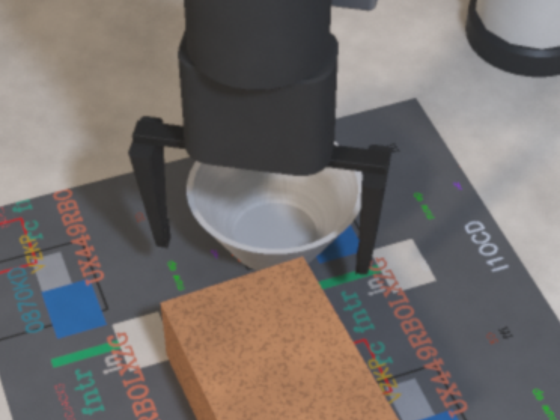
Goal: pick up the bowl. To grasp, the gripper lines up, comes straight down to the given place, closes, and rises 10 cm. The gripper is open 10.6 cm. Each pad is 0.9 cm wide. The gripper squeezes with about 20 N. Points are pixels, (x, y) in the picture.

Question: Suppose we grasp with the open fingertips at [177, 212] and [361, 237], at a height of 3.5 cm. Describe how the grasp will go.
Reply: It's held firmly, and lifts cleanly.
